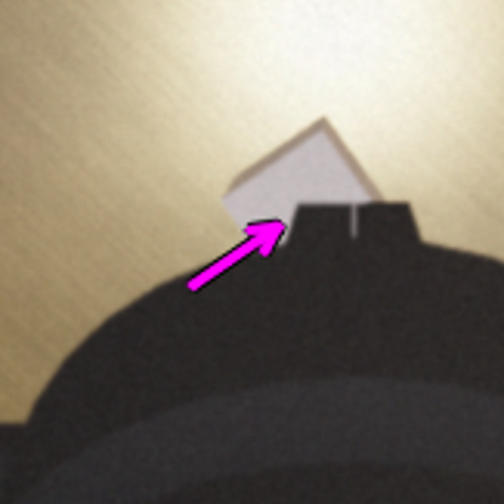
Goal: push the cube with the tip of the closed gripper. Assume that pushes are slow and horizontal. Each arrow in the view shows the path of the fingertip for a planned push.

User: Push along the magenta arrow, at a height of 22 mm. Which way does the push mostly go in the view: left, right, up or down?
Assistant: right

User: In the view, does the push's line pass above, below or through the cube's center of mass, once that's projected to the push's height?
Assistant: Through it

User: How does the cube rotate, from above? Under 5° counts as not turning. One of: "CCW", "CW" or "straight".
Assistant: straight
